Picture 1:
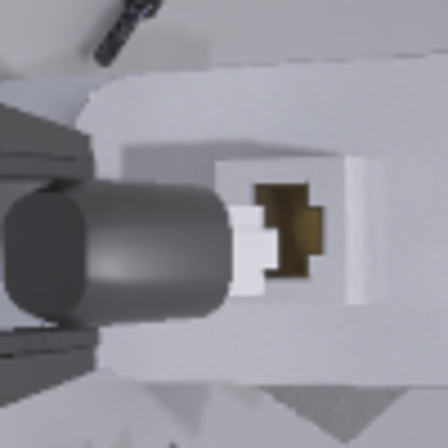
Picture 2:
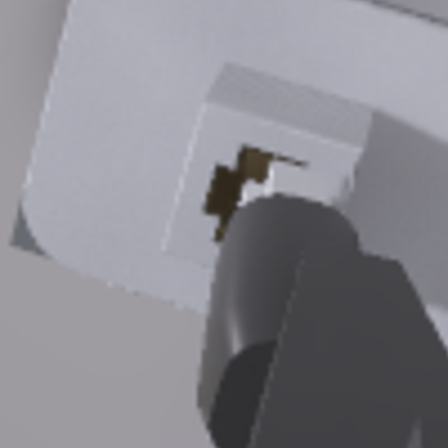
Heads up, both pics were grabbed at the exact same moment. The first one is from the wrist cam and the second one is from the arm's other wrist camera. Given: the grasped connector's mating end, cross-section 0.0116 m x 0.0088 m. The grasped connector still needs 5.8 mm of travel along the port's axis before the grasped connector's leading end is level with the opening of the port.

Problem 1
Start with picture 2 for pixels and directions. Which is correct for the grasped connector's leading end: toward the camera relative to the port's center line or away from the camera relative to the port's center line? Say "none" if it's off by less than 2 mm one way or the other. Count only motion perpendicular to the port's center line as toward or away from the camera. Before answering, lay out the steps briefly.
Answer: Picture 2: tip at [287, 211], port at [259, 203]
Picture 1: tip at [241, 250], port at [281, 231]
Let g be the gap along the axis, d the offset away from picture 2's camera, and s the offset to the right in picture 2
s ≈ 3.3 mm
In picture 2 it looks -0.3 mm out along the axis: 0.38 g + 0.93 d - 0.02 s = -0.3
In picture 1 it looks 2.5 mm across the axis (down is positive): -1.0 d - 0.04 s = 2.5
Solving: g = 5.8 mm, d = -2.6 mm
Final answer: Toward
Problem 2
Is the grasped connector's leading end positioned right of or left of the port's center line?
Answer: Right
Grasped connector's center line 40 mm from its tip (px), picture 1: [72, 253]
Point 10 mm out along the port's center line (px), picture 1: [254, 231]
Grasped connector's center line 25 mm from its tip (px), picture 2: [284, 308]
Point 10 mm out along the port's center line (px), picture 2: [247, 234]
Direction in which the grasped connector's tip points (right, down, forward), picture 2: [0.00, -0.22, 0.98]
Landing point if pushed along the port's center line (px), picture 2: [293, 193]
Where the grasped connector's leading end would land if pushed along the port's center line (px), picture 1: [257, 250]
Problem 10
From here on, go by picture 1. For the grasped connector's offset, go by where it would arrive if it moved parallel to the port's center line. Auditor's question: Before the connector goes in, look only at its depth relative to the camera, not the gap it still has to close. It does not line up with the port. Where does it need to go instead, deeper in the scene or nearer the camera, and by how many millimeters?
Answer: Nearer the camera, 3.5 mm
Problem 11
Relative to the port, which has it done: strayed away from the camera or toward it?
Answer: away
